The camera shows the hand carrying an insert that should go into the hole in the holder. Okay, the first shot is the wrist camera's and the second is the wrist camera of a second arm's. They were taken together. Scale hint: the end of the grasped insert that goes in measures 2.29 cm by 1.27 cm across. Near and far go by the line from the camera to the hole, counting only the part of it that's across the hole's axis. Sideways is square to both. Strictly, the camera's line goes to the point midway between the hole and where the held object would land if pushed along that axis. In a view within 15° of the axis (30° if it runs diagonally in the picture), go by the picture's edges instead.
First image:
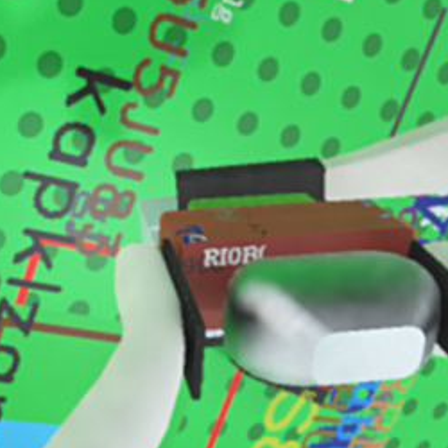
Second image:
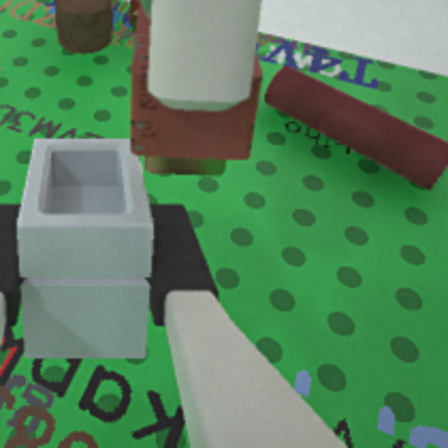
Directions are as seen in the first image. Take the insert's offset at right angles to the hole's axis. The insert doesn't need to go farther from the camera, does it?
Yes, it does.
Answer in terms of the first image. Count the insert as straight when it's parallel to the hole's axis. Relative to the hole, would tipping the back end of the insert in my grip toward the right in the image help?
No
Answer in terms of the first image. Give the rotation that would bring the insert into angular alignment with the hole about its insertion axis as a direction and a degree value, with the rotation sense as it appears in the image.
anticlockwise 7 deg
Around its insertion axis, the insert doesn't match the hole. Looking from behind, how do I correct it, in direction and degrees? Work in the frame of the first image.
Counter-clockwise by 7°
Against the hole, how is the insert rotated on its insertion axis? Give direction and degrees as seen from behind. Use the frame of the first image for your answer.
Clockwise 7°
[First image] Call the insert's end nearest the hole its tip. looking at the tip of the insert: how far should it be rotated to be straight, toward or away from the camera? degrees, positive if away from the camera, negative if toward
+5°
